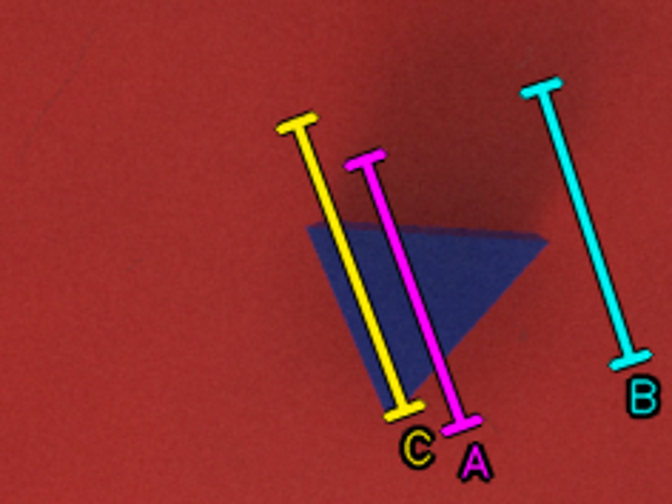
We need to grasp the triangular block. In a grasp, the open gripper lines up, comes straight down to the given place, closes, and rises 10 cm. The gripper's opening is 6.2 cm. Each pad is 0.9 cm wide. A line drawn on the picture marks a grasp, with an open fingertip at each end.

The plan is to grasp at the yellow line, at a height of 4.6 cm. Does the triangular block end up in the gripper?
No.
